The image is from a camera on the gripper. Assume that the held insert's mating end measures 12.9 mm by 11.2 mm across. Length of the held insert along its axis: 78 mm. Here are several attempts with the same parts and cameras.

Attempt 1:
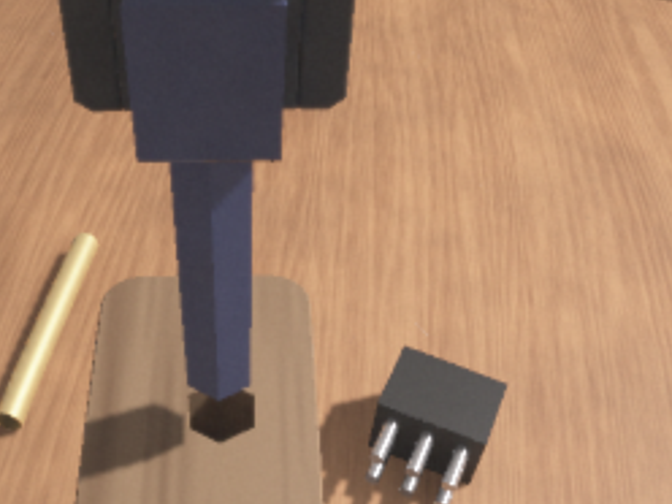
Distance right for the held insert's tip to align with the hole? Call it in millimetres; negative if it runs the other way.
0

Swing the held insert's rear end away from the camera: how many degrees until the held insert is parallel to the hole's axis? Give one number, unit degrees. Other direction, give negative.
0
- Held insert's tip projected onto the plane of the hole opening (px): (220, 410)

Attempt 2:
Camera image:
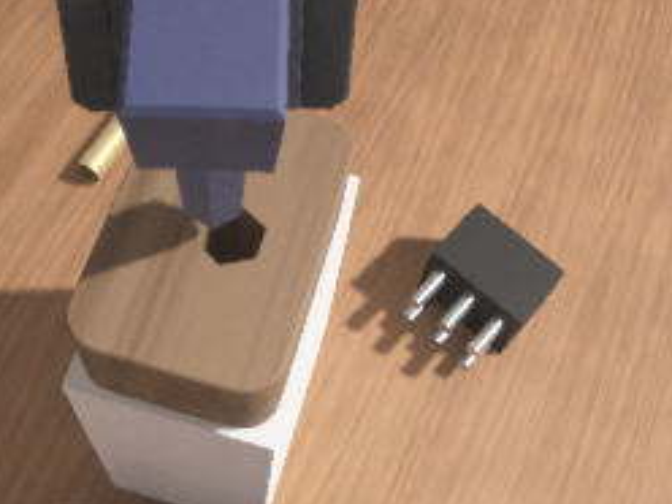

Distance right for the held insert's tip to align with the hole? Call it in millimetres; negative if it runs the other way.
3

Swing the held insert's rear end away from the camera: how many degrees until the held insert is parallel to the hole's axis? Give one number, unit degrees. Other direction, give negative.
21
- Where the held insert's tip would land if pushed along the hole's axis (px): (214, 220)

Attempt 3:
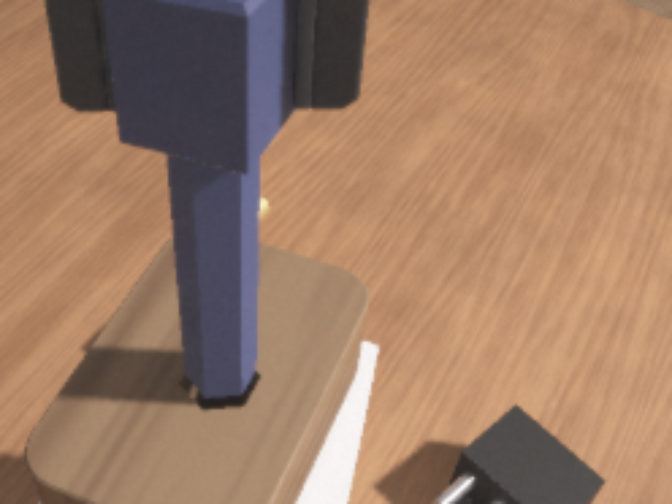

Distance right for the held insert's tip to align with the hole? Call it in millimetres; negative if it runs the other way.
0

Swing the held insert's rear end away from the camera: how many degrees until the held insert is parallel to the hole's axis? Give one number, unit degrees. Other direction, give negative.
0
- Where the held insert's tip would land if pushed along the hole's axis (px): (220, 379)

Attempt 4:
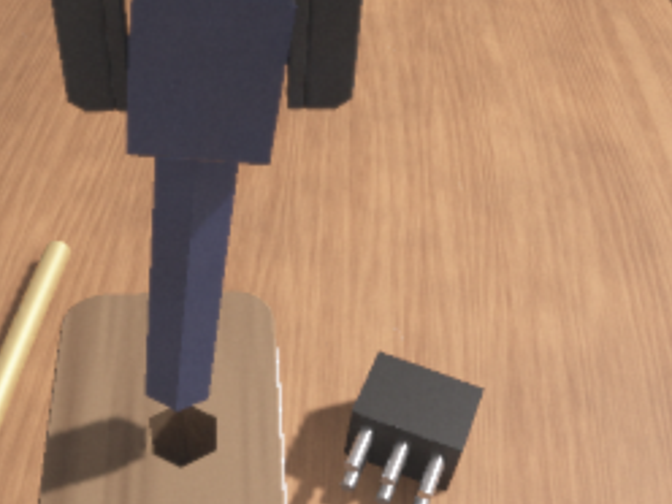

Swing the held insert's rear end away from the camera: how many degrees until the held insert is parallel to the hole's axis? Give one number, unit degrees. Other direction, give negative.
-3
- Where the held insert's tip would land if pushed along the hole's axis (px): (181, 423)

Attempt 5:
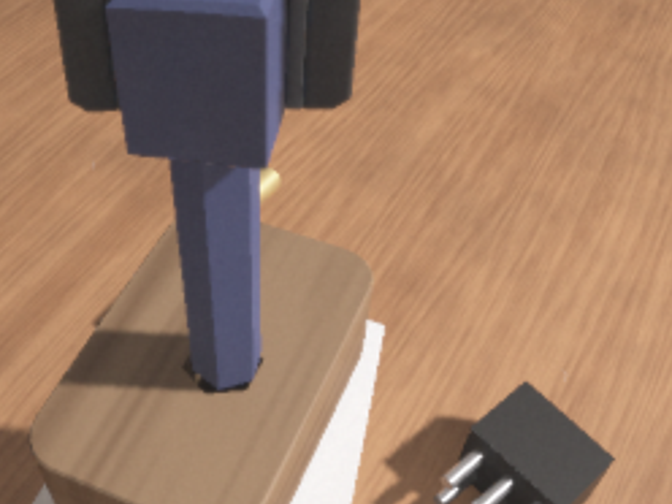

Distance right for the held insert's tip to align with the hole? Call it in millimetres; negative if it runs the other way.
-1

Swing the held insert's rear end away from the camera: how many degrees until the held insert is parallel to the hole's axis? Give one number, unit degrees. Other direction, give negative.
0
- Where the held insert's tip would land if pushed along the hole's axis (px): (227, 364)

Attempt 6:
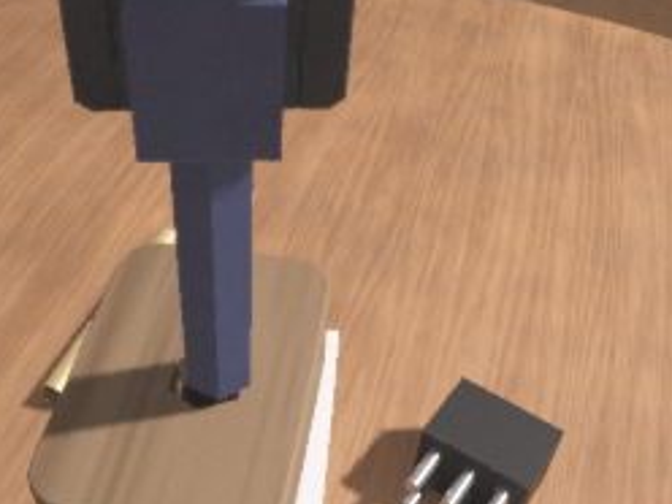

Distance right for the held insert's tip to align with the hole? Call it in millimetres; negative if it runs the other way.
-2

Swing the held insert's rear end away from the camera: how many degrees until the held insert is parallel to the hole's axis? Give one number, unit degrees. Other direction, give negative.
4
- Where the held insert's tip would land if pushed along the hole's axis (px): (219, 380)

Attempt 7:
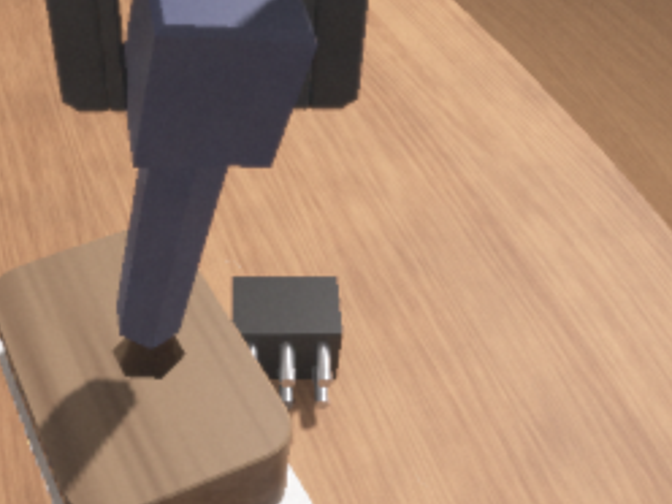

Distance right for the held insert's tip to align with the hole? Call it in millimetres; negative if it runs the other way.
-1

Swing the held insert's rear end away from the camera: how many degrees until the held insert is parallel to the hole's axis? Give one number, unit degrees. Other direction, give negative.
13
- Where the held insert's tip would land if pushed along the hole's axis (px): (152, 359)

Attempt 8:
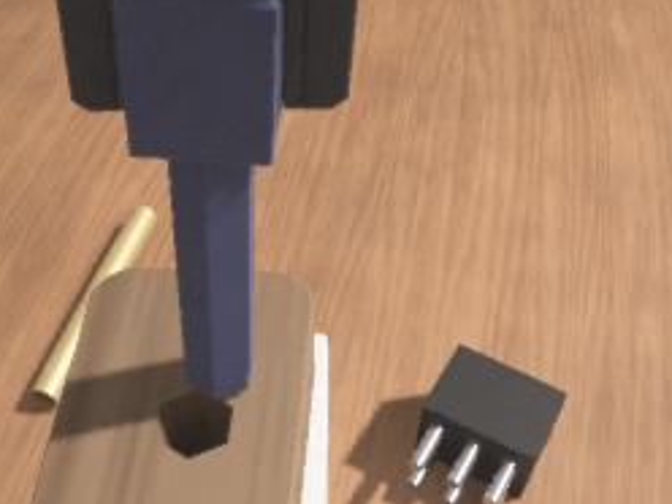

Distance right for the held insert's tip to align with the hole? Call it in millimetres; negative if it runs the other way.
-6

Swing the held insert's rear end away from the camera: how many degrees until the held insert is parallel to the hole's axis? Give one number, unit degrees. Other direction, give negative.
-1
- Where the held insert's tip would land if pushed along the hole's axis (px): (220, 377)
